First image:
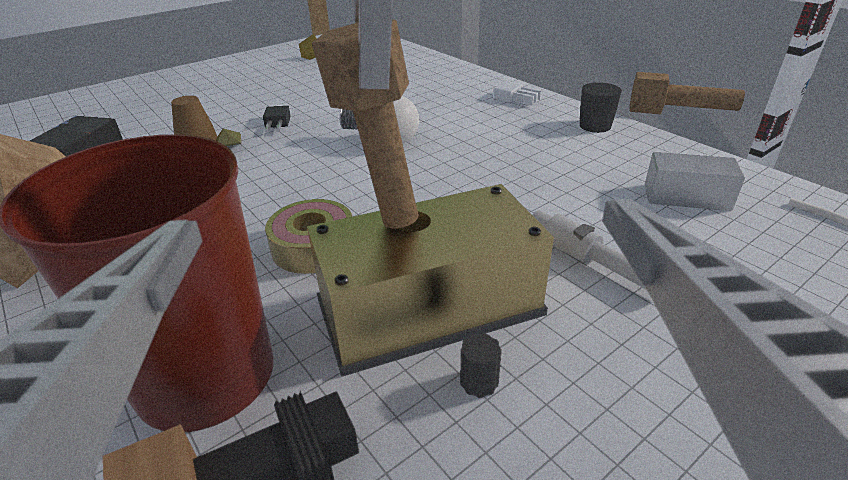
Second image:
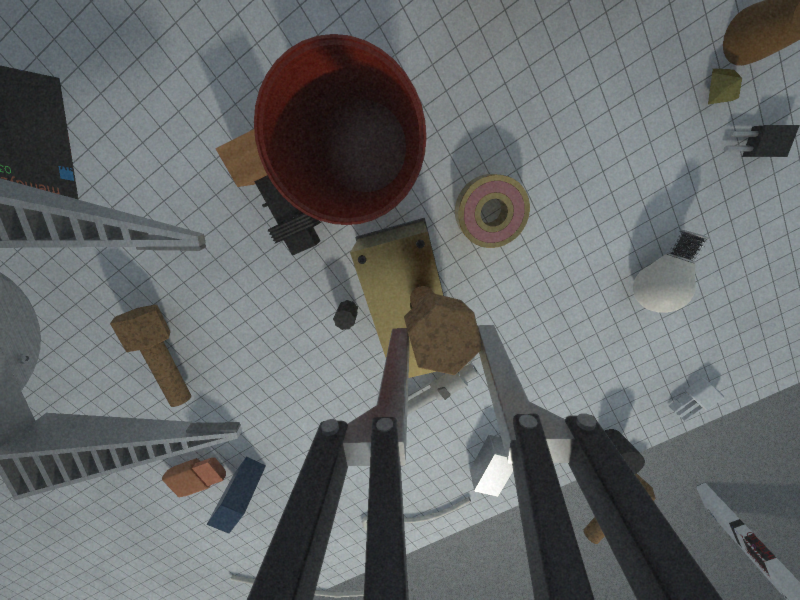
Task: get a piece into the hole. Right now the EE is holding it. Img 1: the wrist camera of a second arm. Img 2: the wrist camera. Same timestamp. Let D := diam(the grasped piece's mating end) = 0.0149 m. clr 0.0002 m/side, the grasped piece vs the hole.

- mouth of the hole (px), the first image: [412, 221]
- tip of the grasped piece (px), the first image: [400, 218]
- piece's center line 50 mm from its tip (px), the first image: [371, 101]
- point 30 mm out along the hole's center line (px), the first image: [409, 156]
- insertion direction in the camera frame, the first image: [0.03, 0.81, 0.59]
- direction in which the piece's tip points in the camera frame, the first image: [0.18, 0.82, 0.54]
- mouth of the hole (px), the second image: [422, 304]
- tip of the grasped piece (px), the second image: [422, 298]
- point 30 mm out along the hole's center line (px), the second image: [426, 326]
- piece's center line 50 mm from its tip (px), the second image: [435, 322]
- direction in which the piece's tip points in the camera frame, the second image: [-0.07, -0.23, 0.97]
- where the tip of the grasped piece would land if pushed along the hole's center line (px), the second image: [422, 297]
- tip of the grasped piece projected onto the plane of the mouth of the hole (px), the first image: [400, 222]

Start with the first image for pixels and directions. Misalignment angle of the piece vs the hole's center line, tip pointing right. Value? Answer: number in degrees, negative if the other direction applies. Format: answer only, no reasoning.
8.8

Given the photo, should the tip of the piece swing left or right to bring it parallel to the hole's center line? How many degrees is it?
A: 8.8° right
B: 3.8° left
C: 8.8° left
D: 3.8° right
C

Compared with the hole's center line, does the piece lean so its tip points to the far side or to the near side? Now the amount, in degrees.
near side, 3.2°

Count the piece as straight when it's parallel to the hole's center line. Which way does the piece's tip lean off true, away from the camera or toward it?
Toward
